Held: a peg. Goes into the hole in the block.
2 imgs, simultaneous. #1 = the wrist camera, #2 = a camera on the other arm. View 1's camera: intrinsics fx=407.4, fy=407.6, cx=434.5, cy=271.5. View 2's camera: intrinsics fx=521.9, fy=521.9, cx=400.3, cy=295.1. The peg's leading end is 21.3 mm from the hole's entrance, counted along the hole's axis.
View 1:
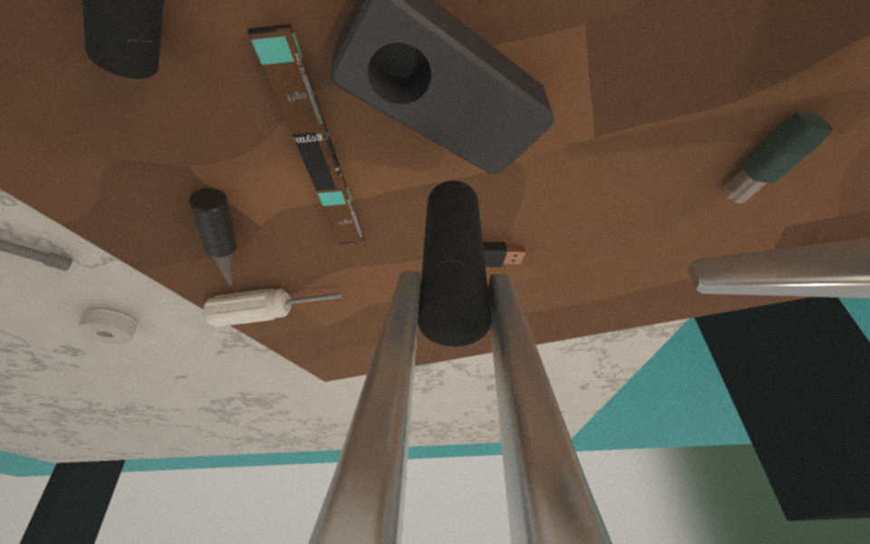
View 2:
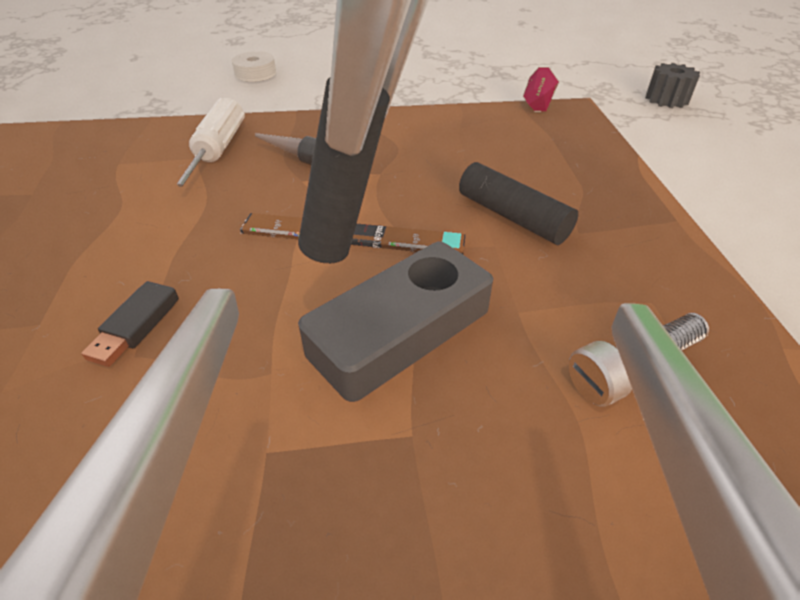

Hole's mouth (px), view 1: (399, 75)
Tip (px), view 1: (452, 203)
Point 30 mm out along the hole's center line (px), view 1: (398, 129)
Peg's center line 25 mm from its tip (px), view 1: (453, 240)
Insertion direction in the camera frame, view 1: [-0.04, -0.82, 0.58]
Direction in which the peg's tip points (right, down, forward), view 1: [0.03, -0.64, 0.77]
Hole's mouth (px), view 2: (433, 273)
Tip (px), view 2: (323, 246)
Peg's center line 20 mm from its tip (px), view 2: (333, 204)
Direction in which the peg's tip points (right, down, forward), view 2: [-0.27, 0.69, 0.68]
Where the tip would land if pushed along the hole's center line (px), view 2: (329, 285)
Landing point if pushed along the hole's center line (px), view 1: (449, 167)

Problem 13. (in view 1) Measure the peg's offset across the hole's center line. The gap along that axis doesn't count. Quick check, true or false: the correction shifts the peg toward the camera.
True

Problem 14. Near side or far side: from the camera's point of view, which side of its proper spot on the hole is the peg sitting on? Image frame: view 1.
Far side

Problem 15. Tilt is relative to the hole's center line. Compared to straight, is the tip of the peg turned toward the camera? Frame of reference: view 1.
No

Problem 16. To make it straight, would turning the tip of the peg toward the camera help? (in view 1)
Yes

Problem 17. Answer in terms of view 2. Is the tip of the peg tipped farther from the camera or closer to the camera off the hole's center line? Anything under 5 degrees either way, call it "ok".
ok

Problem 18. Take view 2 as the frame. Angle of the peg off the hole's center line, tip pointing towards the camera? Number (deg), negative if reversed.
-1
